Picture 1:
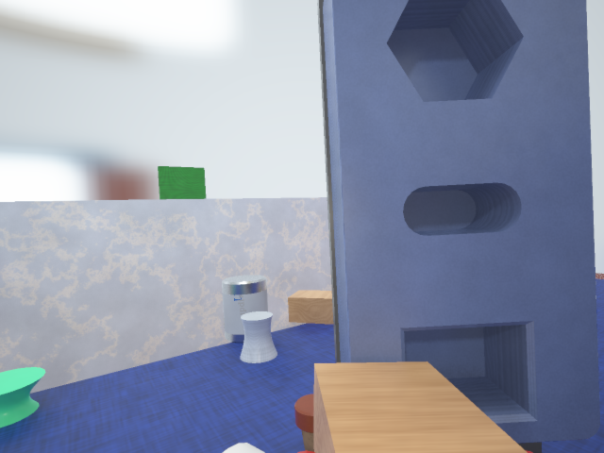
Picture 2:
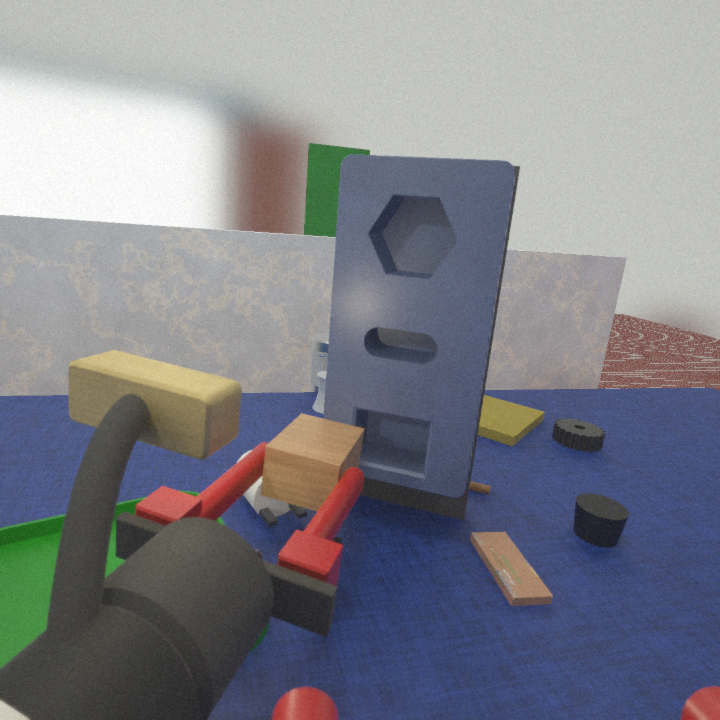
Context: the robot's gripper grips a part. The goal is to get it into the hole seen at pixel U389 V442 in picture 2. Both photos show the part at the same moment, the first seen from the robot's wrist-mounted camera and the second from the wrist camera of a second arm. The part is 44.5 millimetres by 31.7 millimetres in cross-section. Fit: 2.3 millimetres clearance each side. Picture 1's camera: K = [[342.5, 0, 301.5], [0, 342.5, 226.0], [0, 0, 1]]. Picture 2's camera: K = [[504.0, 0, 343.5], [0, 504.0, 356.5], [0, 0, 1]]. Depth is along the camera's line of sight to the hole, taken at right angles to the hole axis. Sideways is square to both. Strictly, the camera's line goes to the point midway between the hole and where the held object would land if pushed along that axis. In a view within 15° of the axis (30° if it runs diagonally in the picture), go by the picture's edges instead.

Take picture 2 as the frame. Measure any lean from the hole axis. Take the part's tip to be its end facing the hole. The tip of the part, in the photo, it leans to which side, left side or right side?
left
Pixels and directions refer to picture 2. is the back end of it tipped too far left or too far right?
right
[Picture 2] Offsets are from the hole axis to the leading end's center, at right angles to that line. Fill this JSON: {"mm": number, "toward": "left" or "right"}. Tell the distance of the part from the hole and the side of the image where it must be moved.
{"mm": 40.6, "toward": "right"}
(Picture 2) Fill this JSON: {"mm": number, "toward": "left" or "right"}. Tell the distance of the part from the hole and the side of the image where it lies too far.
{"mm": 40.6, "toward": "left"}
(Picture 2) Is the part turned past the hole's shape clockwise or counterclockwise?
clockwise
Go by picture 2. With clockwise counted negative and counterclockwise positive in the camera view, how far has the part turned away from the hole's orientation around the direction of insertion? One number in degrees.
-3°
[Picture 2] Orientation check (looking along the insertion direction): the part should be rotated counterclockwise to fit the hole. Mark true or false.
True
